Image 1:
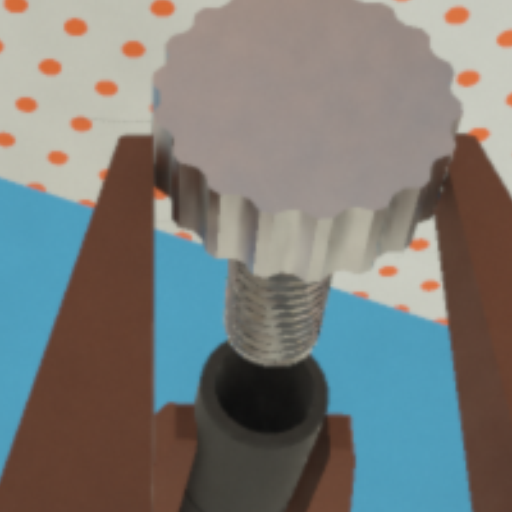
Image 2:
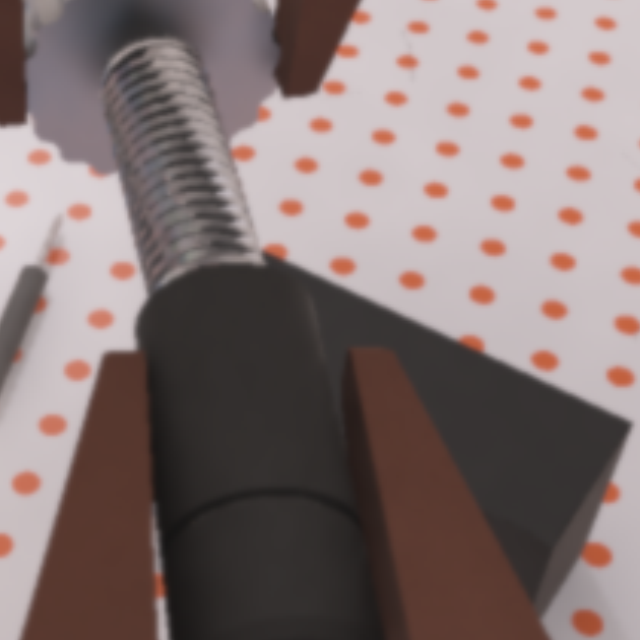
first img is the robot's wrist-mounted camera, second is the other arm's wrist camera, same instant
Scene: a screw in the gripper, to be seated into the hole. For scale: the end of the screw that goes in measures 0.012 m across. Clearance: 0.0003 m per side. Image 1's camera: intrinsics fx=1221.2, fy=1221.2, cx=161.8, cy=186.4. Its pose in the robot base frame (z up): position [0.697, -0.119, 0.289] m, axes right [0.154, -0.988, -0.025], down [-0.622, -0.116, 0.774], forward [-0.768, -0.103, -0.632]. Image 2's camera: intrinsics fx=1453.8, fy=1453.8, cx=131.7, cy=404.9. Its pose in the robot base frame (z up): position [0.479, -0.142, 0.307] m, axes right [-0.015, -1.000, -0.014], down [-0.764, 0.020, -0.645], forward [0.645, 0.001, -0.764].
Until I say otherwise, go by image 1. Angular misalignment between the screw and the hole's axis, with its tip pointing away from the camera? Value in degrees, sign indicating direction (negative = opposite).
+2

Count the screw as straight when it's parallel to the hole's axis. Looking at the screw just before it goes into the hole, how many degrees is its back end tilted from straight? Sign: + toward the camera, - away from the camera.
+2°

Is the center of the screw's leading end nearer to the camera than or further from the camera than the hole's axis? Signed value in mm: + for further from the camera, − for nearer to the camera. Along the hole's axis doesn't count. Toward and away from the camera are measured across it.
+4.5

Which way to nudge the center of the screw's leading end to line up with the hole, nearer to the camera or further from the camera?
Nearer

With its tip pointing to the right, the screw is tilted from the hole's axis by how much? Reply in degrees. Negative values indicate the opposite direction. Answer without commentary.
+4

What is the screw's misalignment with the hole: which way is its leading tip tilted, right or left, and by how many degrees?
Right, 4 degrees

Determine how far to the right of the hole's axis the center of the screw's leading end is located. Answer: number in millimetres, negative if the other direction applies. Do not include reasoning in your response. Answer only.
-1.4

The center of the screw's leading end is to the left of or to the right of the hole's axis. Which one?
Left

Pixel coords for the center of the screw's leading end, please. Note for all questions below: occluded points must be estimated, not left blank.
(271, 325)

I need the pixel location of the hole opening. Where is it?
(265, 387)

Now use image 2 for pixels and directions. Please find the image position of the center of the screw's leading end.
(212, 301)

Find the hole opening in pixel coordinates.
(223, 322)

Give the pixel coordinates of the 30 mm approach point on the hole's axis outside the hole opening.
(188, 103)

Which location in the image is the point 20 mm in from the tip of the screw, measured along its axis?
(173, 158)

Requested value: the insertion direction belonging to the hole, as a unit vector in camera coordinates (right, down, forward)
[0.08, 0.78, -0.62]

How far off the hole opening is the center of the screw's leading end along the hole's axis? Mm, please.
6.8 mm

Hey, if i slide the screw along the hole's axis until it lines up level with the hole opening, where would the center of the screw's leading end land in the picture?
(220, 356)

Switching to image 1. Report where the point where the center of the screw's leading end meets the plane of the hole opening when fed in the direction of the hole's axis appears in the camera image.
(263, 353)

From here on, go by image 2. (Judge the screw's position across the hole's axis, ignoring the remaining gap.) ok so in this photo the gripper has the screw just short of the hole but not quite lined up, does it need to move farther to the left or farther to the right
farther to the right

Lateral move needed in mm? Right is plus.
0.8 mm
